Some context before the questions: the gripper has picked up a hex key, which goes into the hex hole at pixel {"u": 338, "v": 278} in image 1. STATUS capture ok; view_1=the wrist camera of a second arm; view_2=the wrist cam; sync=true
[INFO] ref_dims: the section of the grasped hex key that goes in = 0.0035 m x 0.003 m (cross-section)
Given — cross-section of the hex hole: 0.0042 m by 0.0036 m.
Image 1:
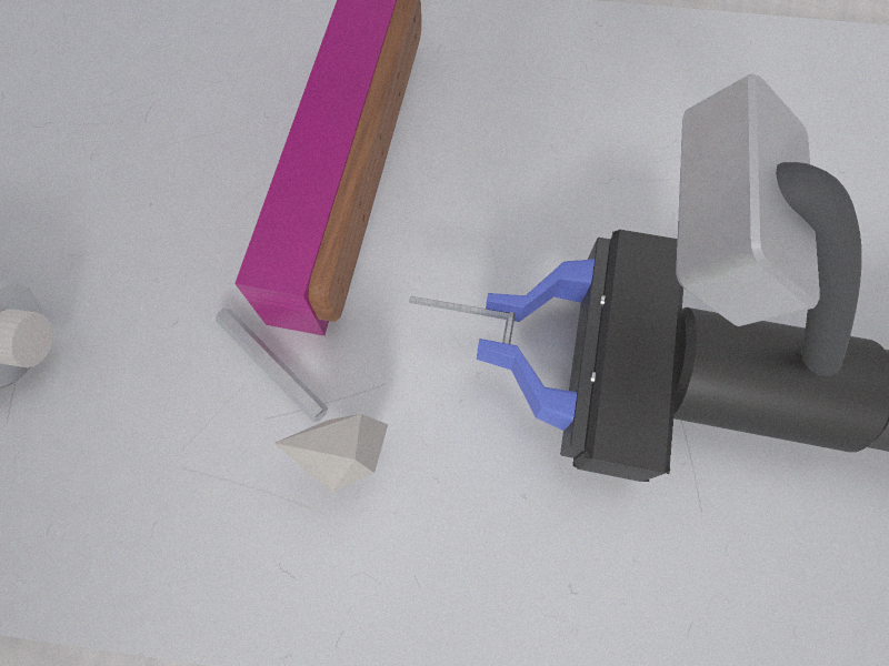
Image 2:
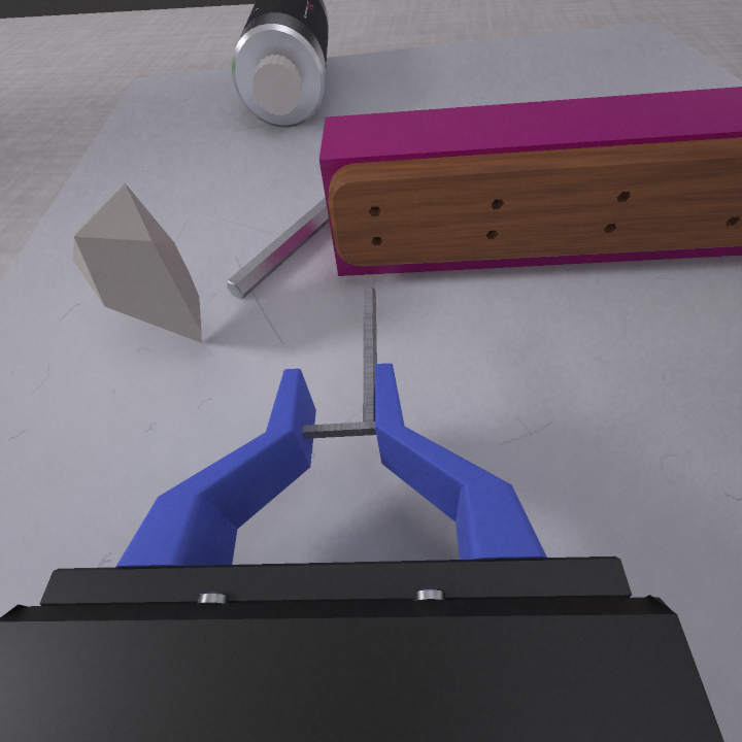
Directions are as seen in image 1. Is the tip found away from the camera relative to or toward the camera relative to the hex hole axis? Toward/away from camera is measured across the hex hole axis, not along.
Away
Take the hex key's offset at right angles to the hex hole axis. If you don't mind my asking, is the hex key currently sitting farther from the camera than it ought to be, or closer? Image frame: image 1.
farther
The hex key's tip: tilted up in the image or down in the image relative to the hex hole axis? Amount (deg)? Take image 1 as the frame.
0 degrees
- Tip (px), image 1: (410, 299)
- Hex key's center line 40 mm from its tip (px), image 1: (499, 314)
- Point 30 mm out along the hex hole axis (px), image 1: (405, 290)
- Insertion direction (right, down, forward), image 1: [-0.98, -0.18, 0.08]
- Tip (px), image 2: (369, 290)
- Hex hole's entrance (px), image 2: (375, 212)
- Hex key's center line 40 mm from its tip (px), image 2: (370, 409)
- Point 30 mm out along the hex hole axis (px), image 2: (375, 273)
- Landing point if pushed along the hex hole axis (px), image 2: (370, 223)
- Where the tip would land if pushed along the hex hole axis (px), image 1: (339, 286)
